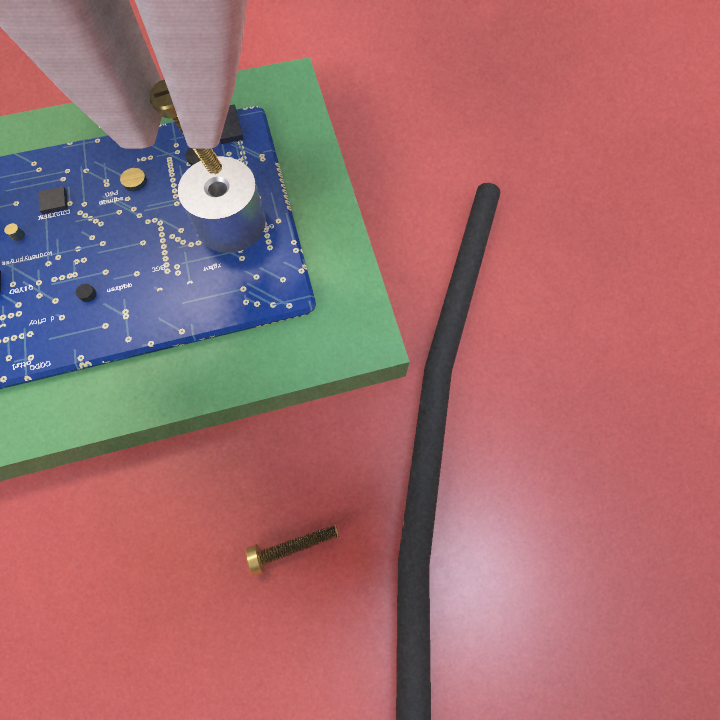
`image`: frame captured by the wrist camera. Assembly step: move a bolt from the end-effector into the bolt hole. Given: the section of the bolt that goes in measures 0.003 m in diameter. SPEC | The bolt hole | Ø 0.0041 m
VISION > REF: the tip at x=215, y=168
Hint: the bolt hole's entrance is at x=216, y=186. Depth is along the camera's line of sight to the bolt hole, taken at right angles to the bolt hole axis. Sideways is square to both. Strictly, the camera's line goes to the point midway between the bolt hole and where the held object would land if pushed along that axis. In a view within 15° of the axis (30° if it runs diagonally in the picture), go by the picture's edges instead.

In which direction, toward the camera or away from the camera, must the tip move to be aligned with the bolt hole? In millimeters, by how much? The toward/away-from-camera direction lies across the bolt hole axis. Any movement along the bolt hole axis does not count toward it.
away, 5.3 mm
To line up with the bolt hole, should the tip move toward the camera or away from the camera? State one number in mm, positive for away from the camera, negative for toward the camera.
5.3
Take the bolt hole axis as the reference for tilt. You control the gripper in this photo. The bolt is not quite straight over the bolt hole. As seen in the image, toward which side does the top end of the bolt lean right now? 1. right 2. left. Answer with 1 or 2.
2
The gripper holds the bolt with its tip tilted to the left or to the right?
The tip is tilted to the right.
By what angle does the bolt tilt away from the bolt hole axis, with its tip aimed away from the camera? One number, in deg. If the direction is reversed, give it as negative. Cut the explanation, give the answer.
3
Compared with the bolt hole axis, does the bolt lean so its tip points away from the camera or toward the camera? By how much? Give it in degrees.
away, 3 degrees
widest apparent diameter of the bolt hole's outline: 19 px
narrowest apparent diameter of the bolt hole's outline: 15 px
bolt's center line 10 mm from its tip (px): x=191, y=131
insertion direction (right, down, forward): [0.00, 0.35, 0.94]
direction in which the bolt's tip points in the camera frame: [0.12, 0.25, 0.96]
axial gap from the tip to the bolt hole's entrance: 10.4 mm
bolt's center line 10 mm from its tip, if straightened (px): x=198, y=125
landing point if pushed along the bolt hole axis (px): x=229, y=204
